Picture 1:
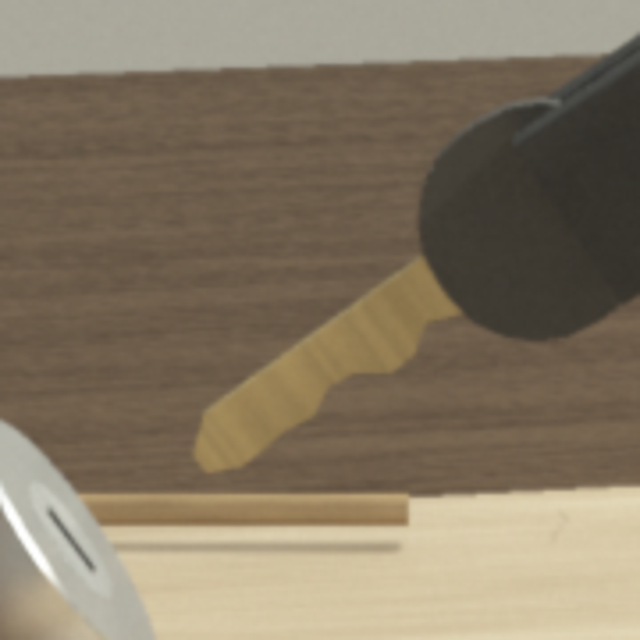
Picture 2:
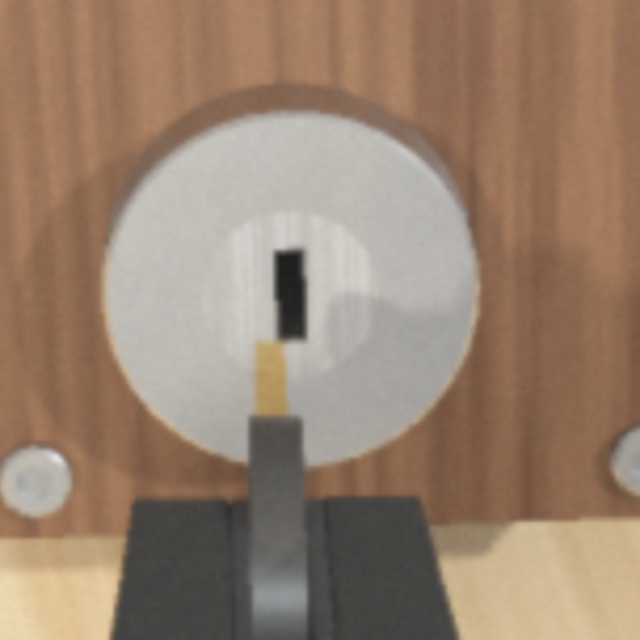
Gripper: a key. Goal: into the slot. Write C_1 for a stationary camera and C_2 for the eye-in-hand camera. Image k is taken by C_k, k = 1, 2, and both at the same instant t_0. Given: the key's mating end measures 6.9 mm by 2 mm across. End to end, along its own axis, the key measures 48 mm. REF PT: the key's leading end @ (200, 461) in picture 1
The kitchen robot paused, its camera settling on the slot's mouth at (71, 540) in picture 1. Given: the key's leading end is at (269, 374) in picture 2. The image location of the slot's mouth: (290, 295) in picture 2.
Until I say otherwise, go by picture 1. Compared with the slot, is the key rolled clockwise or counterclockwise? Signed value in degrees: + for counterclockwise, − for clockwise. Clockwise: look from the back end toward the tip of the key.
-2

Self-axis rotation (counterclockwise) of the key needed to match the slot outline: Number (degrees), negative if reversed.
2

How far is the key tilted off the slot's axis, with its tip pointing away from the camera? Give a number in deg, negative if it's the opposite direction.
1

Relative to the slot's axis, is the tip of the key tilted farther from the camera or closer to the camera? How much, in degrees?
farther, 1°

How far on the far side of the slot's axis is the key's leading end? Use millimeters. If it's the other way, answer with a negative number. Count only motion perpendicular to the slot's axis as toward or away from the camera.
-1.7

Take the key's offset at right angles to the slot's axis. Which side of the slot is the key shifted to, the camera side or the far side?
The camera side, 1.7 mm.

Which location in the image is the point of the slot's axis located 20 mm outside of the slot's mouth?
(247, 419)

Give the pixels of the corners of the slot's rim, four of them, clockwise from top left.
(48, 506), (95, 568), (93, 575), (46, 512)

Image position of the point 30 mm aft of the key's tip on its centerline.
(468, 270)

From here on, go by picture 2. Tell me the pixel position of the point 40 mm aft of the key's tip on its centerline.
(277, 622)

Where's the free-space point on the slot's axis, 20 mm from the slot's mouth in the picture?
(297, 397)

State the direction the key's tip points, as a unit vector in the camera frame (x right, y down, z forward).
[0.02, -0.30, 0.95]

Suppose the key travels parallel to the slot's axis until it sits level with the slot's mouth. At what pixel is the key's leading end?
(265, 302)

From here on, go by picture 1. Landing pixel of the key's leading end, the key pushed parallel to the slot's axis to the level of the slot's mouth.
(72, 549)

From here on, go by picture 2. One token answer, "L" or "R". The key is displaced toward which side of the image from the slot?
L

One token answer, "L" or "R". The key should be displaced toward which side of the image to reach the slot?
R
